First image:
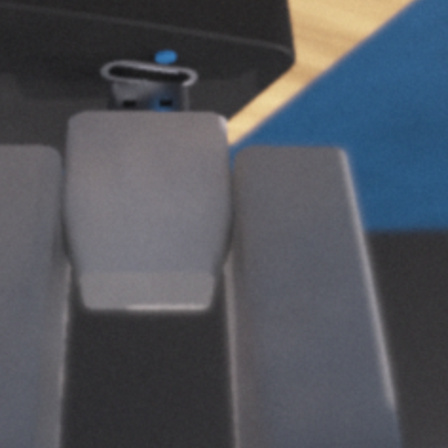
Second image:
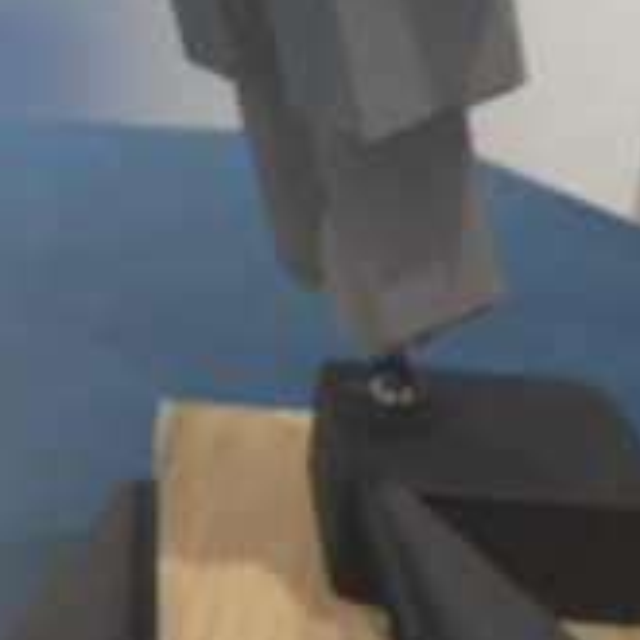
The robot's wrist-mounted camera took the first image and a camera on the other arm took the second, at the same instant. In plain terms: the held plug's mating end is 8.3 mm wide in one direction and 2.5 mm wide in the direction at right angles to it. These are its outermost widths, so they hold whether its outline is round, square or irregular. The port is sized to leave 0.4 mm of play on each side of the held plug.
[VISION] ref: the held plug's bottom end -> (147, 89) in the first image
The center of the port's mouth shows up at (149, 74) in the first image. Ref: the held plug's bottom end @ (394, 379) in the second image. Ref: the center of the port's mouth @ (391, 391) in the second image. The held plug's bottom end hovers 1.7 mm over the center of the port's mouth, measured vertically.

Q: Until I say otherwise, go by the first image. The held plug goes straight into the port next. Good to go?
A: No. Tilt the held plug's back end 22° away from the camera, pivoting on its tip. Roll it 20° clockwise, as seen from its back end. Then guide it straight in.

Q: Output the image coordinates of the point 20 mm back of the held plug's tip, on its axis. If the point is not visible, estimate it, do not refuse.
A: (147, 248)

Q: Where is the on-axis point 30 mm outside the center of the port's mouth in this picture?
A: (162, 366)

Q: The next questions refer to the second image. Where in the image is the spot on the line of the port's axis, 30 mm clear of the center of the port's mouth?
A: (420, 170)

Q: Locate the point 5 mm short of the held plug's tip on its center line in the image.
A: (387, 347)

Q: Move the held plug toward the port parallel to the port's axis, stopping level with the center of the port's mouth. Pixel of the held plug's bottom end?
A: (392, 391)

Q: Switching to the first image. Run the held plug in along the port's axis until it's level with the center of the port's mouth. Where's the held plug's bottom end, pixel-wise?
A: (147, 74)

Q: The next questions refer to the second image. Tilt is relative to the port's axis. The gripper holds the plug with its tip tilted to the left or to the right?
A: The tip is tilted to the right.

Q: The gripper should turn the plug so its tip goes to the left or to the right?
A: So the tip goes to the left.
